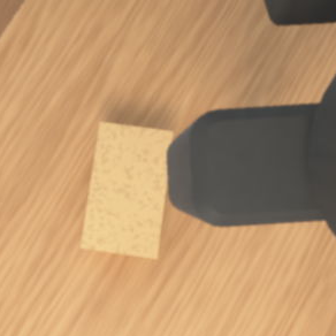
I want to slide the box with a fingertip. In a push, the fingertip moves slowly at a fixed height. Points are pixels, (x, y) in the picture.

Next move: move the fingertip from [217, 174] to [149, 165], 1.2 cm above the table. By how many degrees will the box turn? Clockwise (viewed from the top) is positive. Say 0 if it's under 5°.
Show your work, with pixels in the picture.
In the picture, it goes mostly left.
The center of mass is at [127, 191].
The push's line passes above the center of mass.
Pushing left, above the center of mass, turns it counterclockwise.
Answer: -17
